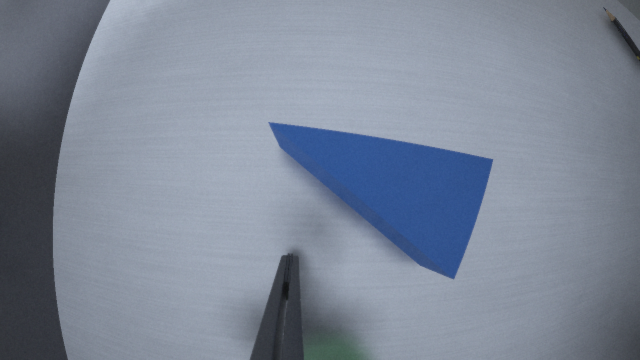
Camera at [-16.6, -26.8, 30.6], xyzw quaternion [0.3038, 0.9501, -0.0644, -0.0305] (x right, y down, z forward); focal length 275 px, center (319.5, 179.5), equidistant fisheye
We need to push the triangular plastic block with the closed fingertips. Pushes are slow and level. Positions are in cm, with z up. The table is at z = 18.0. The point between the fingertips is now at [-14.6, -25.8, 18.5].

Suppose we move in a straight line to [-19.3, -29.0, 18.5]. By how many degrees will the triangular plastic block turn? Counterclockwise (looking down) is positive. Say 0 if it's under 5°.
-26

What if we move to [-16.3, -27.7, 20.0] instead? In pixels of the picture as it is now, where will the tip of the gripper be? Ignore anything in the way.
[293, 204]

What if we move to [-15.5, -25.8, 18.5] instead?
[306, 252]
